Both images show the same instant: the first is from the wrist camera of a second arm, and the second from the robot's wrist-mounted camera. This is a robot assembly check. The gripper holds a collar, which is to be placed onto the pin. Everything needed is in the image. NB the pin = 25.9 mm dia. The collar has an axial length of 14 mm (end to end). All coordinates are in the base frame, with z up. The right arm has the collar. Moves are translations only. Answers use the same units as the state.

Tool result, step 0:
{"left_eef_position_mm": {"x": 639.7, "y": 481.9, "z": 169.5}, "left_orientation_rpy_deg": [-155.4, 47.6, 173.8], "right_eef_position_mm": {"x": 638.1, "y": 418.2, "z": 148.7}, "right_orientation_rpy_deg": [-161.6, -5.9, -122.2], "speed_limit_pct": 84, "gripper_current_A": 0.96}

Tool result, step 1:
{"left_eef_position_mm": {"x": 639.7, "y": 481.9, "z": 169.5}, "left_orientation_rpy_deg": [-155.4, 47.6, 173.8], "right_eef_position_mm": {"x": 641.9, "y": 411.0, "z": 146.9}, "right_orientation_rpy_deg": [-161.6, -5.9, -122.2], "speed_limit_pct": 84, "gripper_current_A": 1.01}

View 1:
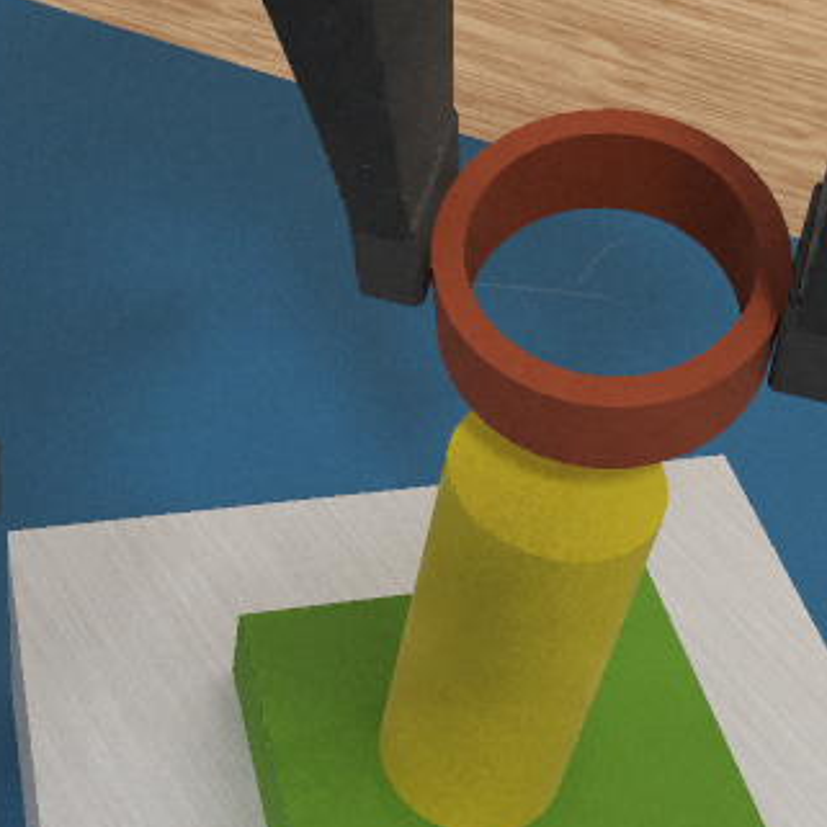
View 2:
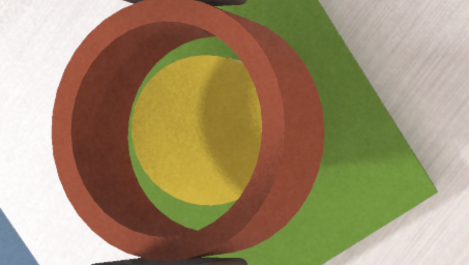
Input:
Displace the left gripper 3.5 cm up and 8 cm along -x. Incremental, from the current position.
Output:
{"x": -80.0, "y": 0.0, "z": 35.0}
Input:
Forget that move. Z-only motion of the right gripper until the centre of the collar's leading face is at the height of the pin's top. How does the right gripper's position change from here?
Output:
{"x": 0.0, "y": 0.0, "z": -20.5}
